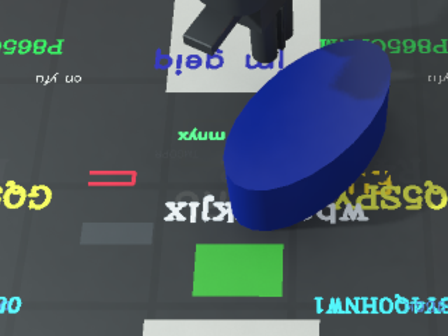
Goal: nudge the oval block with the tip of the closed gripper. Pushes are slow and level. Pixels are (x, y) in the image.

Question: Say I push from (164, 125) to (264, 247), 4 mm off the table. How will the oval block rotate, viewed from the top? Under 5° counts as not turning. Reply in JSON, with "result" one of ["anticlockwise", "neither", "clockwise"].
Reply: {"result": "anticlockwise"}

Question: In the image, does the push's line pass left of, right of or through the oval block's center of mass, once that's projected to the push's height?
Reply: Left of it

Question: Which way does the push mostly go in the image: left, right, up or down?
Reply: down
